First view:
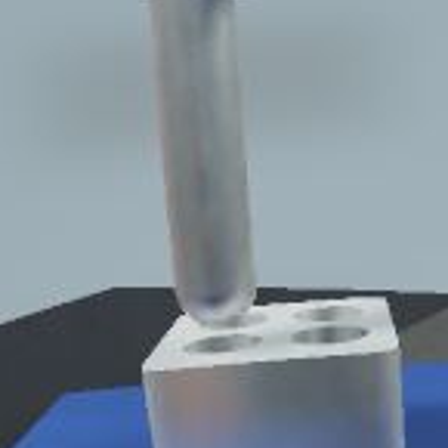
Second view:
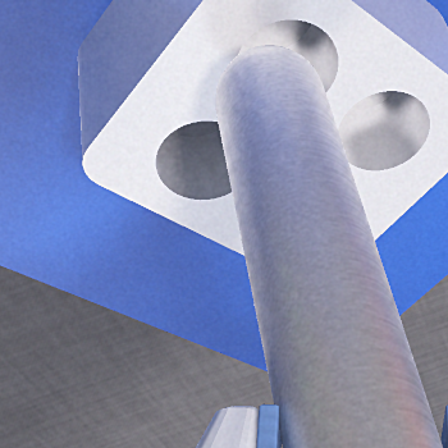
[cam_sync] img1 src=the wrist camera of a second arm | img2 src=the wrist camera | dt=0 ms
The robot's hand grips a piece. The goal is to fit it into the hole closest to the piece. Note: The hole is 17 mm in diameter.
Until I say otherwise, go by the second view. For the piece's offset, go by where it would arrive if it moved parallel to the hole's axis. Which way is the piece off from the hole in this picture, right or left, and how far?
Left, 4.0 mm
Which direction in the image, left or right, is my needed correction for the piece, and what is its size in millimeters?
Right, 4.0 mm
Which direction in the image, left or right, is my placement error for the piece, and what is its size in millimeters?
Left, 4.0 mm
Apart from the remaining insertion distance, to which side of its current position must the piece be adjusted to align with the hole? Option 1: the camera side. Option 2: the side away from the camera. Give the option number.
2
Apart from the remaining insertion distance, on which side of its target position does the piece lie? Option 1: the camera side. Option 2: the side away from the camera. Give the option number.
1
